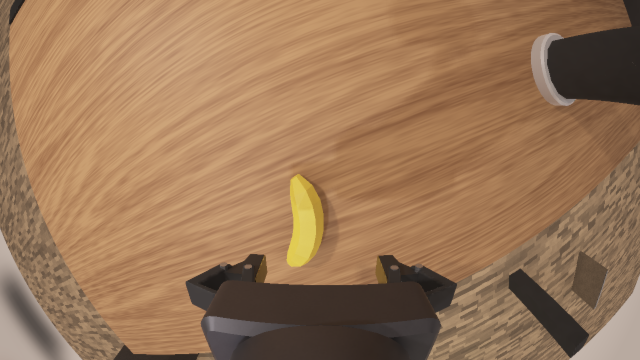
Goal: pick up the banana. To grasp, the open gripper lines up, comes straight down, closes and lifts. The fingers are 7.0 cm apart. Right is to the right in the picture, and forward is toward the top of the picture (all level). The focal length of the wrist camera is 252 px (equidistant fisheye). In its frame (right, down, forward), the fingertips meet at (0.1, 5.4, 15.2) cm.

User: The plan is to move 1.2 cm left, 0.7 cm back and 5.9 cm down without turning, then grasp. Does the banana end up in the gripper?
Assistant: No.

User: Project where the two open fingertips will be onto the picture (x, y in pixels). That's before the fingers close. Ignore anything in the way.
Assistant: (267, 232) and (348, 234)

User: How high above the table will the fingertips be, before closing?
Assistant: 3.0 cm

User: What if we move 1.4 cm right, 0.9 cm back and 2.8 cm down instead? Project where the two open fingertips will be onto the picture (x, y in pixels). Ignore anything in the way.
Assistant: (293, 254) and (386, 253)

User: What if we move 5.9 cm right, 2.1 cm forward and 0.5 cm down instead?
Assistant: (359, 231) and (459, 227)

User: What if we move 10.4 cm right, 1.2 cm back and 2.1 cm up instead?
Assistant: (432, 293) and (514, 278)

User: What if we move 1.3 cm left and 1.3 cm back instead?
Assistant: (250, 278) and (355, 281)
